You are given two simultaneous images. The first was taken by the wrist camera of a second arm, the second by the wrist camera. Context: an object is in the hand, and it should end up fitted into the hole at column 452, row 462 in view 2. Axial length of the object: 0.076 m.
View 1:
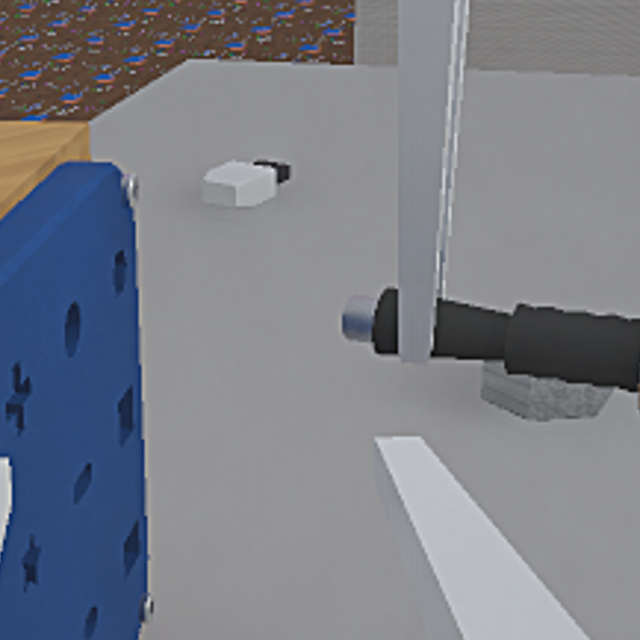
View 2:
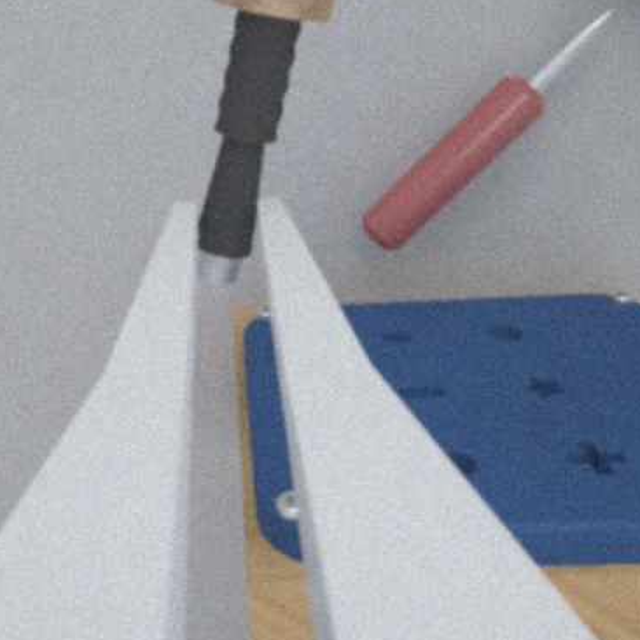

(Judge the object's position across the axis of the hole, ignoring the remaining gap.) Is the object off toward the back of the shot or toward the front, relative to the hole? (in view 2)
Toward the back
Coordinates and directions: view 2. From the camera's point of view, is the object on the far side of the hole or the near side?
The far side
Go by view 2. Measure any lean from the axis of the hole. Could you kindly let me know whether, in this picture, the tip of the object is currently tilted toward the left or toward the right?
The tip is tilted toward the left.
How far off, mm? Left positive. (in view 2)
37.3 mm
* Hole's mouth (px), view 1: (73, 330)
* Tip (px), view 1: (350, 316)
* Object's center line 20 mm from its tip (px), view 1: (486, 334)
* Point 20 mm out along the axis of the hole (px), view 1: (226, 339)
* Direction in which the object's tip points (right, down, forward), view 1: [-0.85, -0.19, 0.49]
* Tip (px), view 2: (216, 275)
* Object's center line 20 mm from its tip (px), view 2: (240, 158)
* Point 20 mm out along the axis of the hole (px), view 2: (457, 351)
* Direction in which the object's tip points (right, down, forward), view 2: [-0.16, 0.92, 0.36]
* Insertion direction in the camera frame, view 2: [0.08, 0.94, 0.34]
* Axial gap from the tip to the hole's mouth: 30.2 mm
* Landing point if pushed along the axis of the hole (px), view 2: (225, 434)
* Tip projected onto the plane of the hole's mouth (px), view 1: (148, 305)
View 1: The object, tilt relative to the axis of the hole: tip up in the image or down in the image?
Up
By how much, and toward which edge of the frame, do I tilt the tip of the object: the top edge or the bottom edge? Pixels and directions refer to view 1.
4.5° toward the bottom edge
